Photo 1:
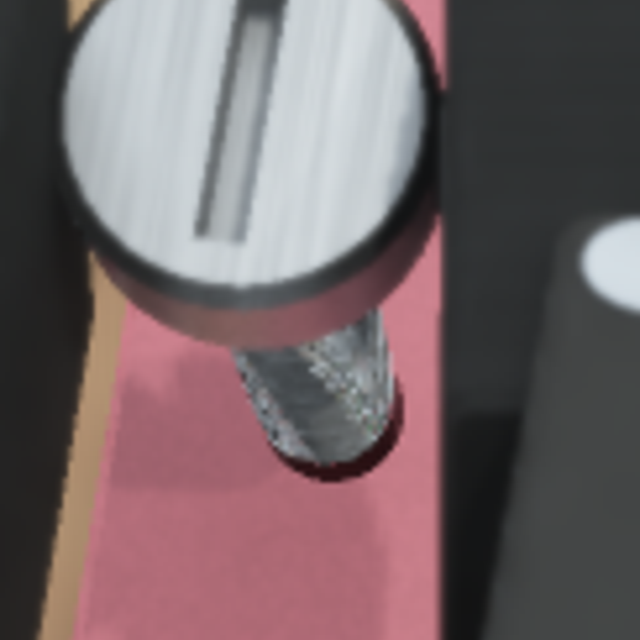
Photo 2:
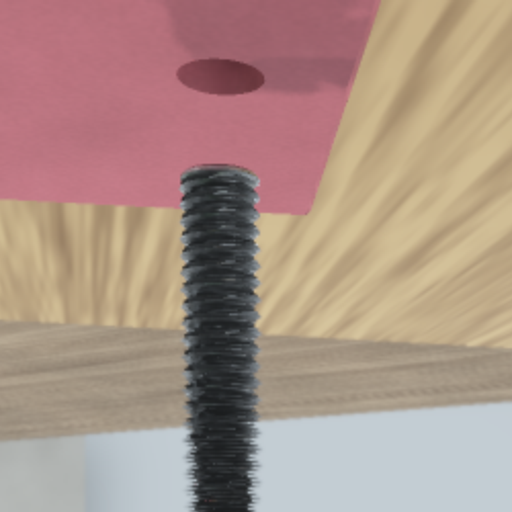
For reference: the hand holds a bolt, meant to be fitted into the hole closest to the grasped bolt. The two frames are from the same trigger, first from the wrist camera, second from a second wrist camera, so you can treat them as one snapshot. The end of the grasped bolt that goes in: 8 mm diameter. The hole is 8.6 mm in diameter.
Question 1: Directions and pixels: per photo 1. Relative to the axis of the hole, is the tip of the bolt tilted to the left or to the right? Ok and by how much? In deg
Right, 1°
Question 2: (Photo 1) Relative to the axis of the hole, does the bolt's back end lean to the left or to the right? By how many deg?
Left, 1°
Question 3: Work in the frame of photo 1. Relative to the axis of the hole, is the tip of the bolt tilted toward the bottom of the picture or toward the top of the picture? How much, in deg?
Down, 1°
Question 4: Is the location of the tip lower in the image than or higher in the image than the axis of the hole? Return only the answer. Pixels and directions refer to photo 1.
Lower
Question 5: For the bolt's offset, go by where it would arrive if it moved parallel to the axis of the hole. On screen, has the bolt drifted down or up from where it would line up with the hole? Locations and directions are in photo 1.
Down
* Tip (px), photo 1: (324, 396)
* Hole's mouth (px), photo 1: (332, 409)
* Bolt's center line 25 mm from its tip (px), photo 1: (296, 297)
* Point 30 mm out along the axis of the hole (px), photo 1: (307, 302)
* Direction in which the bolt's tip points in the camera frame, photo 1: [0.10, 0.35, 0.93]
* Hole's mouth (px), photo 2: (220, 77)
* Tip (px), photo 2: (219, 175)
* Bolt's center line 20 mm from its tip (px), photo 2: (221, 381)
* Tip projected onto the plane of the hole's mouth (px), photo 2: (219, 73)
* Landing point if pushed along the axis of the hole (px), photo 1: (332, 426)
